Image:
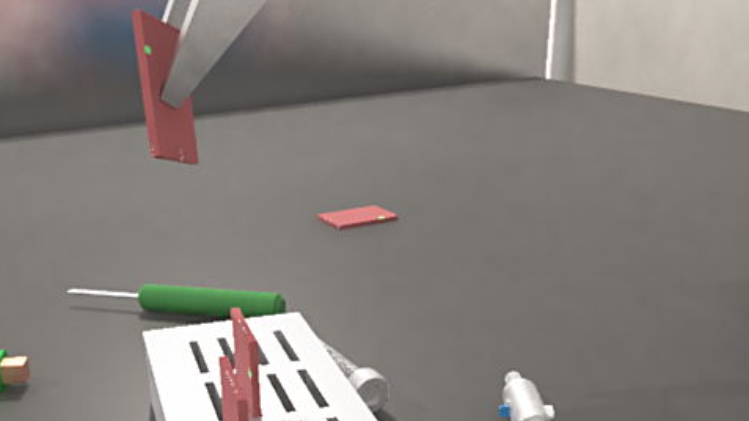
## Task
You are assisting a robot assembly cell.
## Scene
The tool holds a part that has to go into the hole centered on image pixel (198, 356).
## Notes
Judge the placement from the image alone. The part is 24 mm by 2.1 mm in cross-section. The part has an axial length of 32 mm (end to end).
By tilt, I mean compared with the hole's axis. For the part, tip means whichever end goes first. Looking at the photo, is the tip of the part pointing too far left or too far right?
It's pointing too far right.
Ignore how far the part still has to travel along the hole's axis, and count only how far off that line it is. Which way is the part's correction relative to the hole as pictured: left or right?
Right
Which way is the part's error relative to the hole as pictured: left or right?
Left
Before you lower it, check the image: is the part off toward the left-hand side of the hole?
Yes
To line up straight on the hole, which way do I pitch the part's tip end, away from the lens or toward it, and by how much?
Away from the lens, 18°
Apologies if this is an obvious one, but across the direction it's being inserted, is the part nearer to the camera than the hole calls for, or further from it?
nearer
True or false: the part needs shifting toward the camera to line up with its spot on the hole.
False
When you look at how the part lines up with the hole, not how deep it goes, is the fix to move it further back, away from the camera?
Yes
